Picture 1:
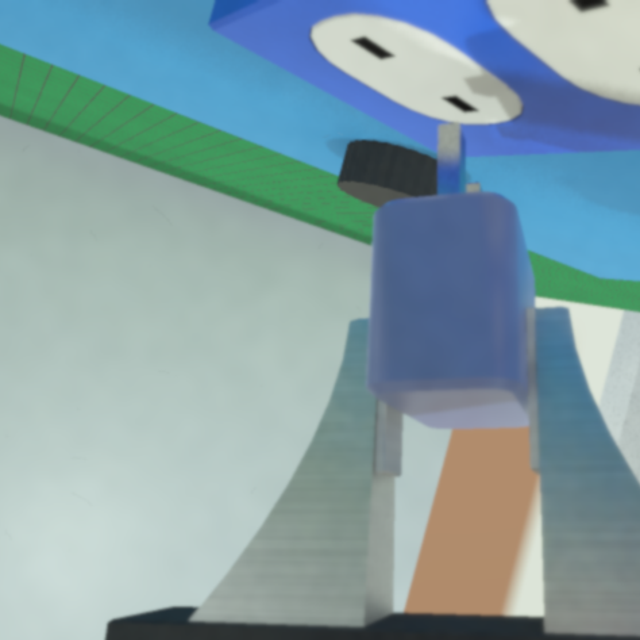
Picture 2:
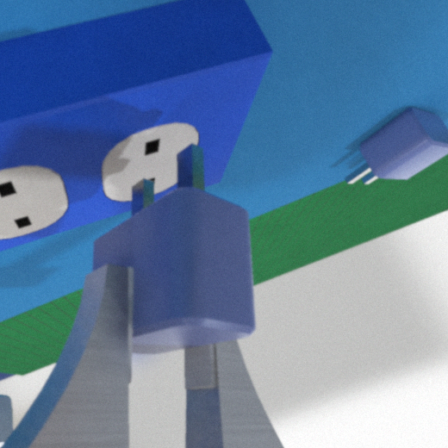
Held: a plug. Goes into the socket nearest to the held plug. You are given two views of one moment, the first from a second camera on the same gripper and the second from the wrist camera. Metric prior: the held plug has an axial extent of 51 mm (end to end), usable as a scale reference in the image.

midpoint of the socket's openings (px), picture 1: (419, 78)
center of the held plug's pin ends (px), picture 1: (463, 162)
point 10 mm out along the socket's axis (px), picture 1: (405, 129)
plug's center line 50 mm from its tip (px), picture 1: (463, 408)
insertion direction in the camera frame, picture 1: [0.26, -0.97, 0.03]
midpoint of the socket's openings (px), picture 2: (150, 167)
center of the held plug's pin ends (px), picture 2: (164, 167)
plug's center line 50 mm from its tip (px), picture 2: (165, 339)
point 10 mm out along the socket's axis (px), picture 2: (161, 192)
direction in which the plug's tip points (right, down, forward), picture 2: [0.00, -0.96, 0.29]
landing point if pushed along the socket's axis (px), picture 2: (152, 138)
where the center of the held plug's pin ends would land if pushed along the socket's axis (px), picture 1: (476, 114)
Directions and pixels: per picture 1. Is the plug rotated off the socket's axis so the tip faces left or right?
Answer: left
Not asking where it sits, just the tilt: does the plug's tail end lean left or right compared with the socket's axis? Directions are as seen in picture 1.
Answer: right
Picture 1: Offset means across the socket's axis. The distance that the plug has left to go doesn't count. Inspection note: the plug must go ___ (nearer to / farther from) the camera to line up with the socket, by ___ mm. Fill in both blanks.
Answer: Nearer to, 9.2 mm
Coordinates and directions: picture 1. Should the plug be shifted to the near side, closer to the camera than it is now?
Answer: Yes
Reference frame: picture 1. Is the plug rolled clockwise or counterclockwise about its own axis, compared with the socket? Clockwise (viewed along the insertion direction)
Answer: clockwise
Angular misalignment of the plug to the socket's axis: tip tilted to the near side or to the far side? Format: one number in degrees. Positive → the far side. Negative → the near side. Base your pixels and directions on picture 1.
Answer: 17.3
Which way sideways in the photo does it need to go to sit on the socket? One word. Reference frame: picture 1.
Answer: left
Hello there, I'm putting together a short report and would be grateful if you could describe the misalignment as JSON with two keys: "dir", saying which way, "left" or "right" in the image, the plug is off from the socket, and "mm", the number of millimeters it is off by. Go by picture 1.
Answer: {"dir": "right", "mm": 12.5}
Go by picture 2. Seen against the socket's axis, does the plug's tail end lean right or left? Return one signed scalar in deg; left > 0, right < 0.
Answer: 20.4
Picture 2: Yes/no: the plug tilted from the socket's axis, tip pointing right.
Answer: yes
